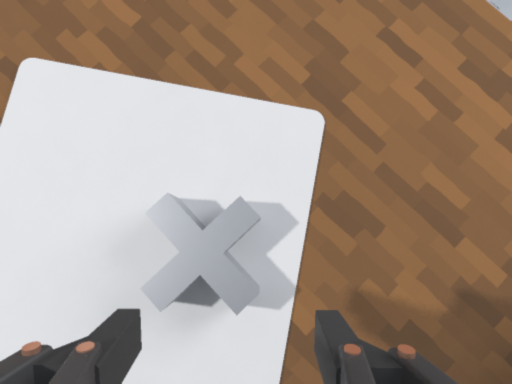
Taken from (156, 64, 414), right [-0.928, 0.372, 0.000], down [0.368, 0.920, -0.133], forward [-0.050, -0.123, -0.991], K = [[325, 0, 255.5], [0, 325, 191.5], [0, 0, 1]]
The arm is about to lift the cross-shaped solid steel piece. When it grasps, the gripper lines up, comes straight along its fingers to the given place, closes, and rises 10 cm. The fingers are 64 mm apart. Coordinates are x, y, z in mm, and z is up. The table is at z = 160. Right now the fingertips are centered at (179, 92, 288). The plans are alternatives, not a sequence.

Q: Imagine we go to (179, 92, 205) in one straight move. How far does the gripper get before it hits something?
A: All the way

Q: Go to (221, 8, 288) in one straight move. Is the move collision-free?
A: Yes

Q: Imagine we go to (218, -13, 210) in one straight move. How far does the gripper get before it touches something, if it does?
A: All the way
